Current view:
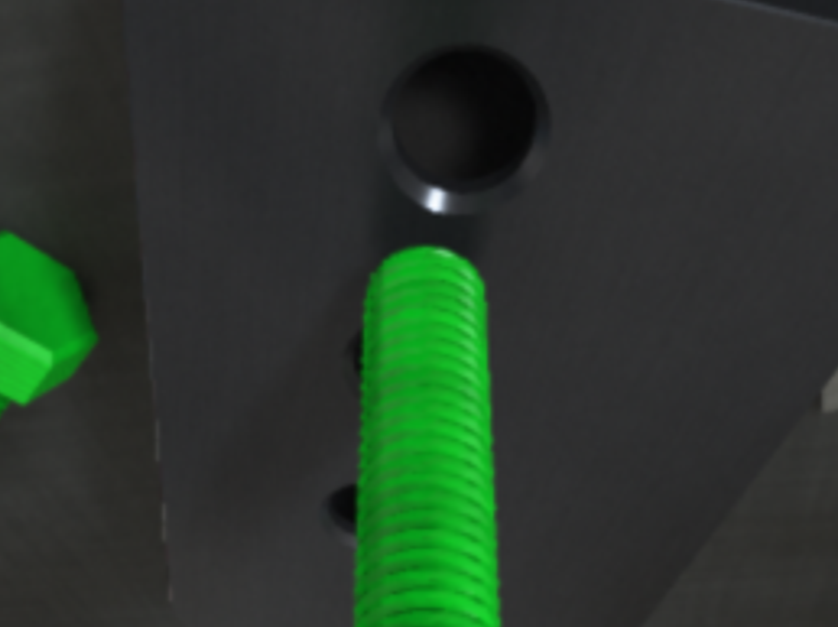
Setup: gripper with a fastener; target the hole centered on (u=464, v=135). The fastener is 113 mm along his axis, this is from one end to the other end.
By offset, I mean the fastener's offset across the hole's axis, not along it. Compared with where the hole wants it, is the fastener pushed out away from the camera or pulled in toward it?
Pushed out
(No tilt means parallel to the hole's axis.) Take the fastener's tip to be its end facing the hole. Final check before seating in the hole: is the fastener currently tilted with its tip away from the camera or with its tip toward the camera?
It is tilted with its tip 2° away from the camera.
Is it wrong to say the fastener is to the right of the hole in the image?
Yes
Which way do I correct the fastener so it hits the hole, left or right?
right
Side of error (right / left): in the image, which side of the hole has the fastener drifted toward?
Left
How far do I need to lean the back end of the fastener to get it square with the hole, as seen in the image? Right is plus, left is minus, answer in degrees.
-2°
